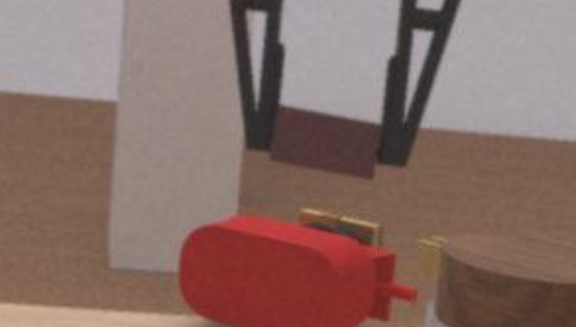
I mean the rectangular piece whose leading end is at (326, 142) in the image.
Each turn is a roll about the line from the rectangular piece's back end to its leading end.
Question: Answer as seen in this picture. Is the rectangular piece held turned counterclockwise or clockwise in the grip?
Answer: Clockwise

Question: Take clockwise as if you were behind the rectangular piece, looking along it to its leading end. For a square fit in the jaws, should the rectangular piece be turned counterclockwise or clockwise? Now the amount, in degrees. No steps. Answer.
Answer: Clockwise, 5 deg

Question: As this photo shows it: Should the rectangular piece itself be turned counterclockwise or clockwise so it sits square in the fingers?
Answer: Counterclockwise

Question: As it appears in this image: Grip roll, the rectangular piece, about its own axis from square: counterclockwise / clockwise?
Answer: Clockwise
